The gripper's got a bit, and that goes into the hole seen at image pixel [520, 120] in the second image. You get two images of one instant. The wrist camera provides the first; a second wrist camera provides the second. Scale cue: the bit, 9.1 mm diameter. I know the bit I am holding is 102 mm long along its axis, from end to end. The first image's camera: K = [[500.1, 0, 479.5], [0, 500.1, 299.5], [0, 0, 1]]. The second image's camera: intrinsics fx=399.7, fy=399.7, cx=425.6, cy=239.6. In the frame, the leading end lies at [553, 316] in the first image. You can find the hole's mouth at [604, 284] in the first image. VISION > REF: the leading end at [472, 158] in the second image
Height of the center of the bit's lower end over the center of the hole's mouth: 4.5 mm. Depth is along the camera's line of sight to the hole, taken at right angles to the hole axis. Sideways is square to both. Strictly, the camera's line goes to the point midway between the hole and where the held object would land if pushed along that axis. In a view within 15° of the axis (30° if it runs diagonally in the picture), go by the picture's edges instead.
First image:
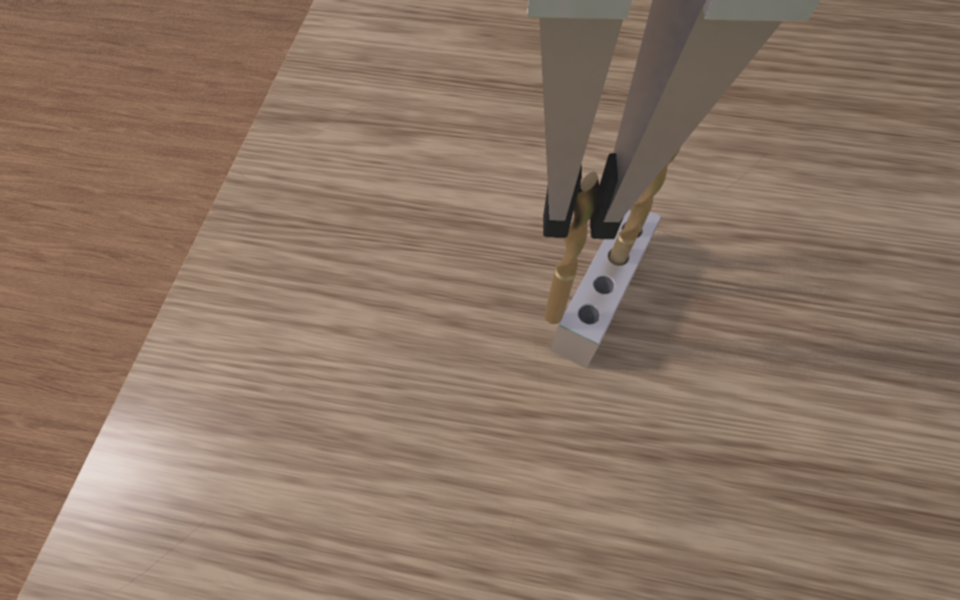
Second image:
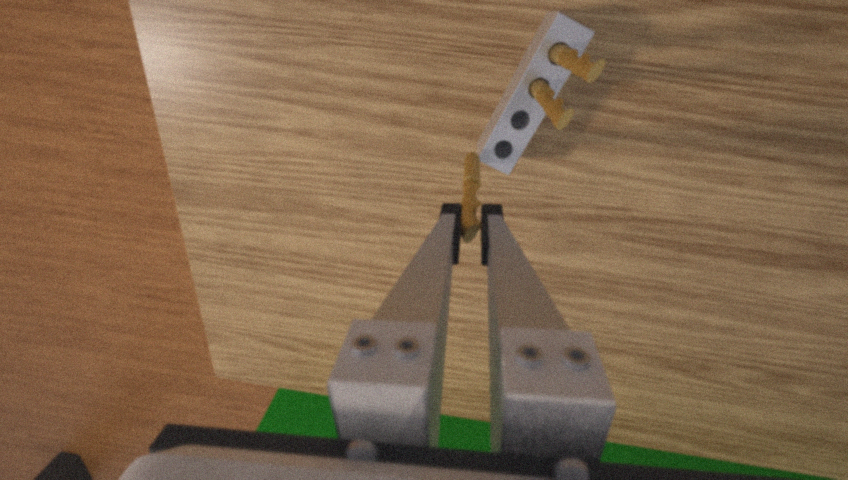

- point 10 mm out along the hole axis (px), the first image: [607, 275]
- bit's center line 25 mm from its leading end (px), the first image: [559, 293]
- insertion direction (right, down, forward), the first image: [0.03, 0.43, 0.90]
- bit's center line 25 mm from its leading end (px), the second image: [472, 171]
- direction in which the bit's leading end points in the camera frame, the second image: [0.11, -0.46, 0.88]
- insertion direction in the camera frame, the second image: [0.11, -0.49, 0.87]
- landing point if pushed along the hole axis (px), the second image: [472, 156]
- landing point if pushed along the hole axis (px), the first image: [552, 320]

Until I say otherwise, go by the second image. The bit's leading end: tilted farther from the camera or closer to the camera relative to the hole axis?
farther

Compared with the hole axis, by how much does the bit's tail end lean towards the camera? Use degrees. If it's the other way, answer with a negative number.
2

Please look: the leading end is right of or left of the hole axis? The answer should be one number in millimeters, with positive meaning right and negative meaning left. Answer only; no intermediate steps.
-30.7

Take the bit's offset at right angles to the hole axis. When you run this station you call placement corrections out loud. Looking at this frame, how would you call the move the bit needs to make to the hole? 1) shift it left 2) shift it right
2

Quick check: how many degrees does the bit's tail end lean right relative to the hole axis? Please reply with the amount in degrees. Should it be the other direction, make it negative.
1

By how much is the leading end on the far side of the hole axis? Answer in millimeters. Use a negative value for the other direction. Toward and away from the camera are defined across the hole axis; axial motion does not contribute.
15.7

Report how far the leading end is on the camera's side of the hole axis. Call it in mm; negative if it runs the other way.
-15.7

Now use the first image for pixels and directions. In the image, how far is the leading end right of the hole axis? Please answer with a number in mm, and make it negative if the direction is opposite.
-18.5

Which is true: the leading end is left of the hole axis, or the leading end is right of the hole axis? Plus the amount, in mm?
18.5 mm left
